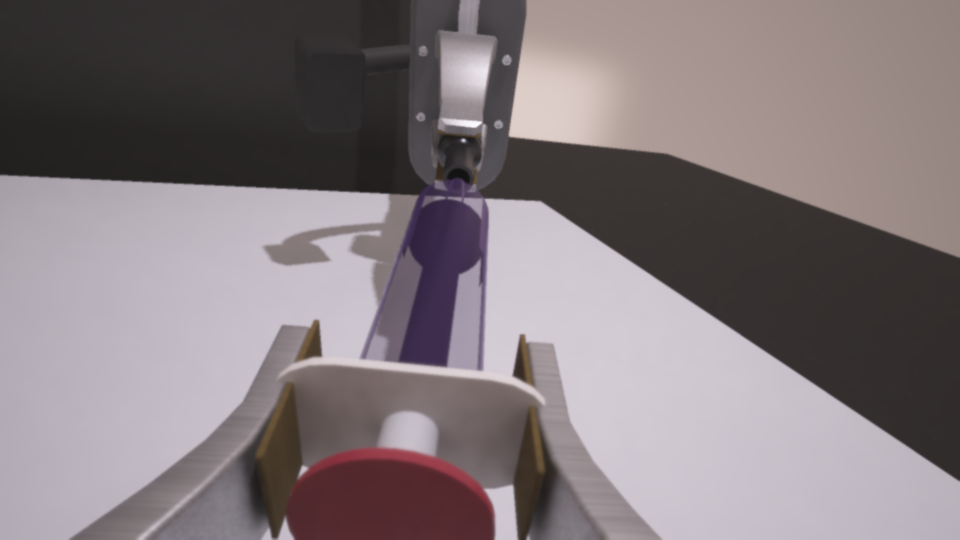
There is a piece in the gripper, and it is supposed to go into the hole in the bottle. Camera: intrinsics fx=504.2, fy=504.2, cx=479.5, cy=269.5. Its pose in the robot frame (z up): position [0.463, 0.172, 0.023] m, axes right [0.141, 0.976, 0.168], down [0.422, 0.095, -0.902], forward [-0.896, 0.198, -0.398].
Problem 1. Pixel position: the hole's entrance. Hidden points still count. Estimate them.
(458,179)
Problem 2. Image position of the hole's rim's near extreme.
(459,168)
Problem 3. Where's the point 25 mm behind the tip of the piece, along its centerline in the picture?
(451,217)
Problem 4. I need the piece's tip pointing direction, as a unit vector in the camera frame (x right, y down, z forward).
[0.03, -0.50, 0.86]
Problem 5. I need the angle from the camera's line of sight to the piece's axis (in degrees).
21
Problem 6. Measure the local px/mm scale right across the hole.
2.8
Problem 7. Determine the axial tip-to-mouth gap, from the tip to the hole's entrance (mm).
17.5
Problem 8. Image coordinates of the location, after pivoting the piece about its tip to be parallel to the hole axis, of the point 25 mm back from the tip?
(455,220)
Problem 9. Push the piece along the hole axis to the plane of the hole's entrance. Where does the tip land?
(458,165)
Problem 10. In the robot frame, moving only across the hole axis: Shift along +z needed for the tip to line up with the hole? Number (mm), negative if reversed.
-4.9
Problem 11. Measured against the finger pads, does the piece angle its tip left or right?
Right
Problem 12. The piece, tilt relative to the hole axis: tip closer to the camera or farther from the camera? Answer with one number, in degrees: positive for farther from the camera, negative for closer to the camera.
1
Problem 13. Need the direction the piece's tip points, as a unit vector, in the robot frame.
[-0.98, 0.15, 0.12]
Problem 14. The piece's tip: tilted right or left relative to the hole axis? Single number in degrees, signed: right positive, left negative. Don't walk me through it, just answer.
3
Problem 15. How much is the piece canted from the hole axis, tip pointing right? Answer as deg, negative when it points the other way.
3
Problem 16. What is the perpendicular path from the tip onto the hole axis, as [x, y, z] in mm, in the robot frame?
[-0.6, 0.8, -4.9]
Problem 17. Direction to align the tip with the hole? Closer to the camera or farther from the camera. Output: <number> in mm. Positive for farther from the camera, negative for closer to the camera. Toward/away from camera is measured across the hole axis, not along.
5.0
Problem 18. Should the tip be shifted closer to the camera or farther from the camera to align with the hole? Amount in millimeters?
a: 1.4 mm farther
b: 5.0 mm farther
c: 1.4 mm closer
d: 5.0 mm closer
b
